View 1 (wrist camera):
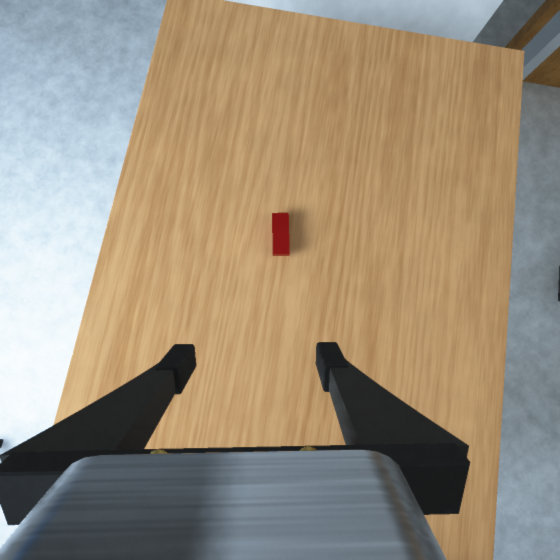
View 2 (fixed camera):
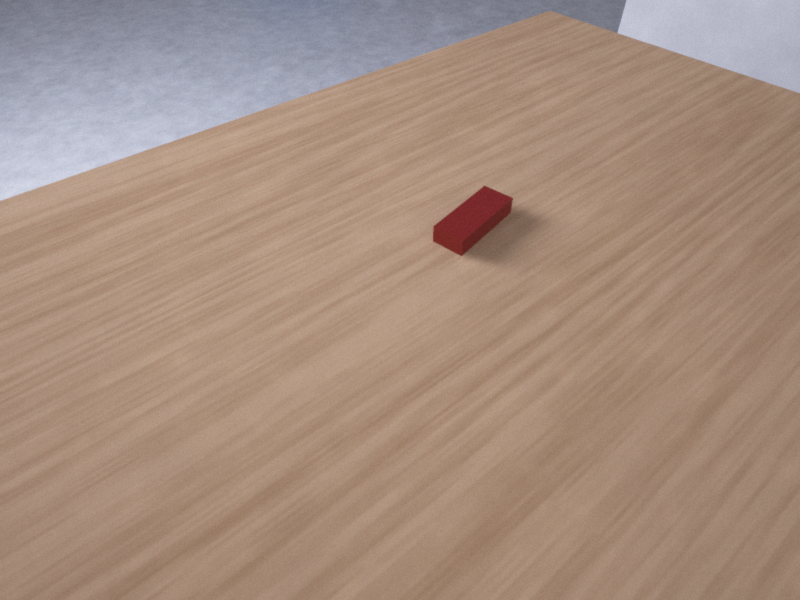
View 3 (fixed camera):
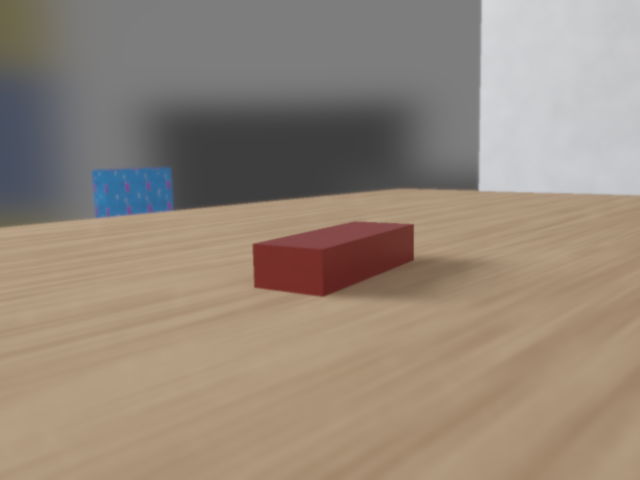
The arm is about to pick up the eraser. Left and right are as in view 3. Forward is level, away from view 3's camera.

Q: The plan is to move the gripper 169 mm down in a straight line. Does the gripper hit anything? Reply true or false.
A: false
